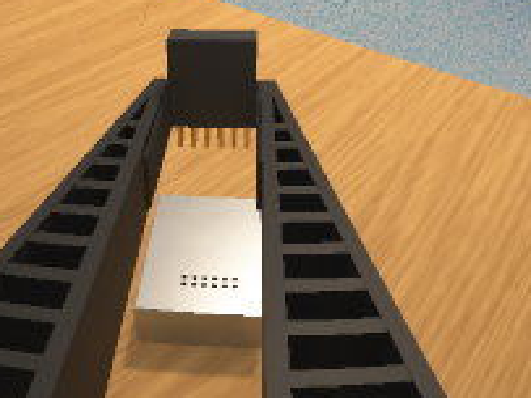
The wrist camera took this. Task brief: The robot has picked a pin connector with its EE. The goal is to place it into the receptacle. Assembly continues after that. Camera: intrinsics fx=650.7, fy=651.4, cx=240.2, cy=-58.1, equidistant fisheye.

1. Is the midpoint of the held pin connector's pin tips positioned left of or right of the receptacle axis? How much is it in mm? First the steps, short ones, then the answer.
Tip at (214, 143), receptacle at (209, 281)
Gap along the axis ≈ 72.4 mm
Pushed straight in, it lands at (214, 317)
Its miss has a component of 4.7 px right
Scale that way ≈ 2.99 px/mm
Offset = 4.7 / 2.99 = 1.6 mm
=> Right, 1.6 mm
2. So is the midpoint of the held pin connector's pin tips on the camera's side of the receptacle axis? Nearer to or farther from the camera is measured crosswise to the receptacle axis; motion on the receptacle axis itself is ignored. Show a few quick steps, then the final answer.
Tip at (214, 143), receptacle at (209, 281)
Gap along the axis ≈ 72.4 mm
Pushed straight in, it lands at (214, 317)
Its miss has a component of 35.9 px towards the camera
Scale that way ≈ 2.15 px/mm
Offset = 35.9 / 2.15 = 16.7 mm
=> Yes
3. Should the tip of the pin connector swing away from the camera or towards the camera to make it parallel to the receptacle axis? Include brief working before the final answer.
If it were straight, the pin connector would be seen about 55° from end-on
It's seen about 61° from end-on
Its top leans 61 - 55 = 6° away from the camera, so its tip points towards the camera
=> Away
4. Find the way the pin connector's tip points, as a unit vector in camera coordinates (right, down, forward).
[0.00, 0.98, 0.19]
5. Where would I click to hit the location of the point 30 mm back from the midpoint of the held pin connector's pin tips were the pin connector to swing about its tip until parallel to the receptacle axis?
(214, 42)
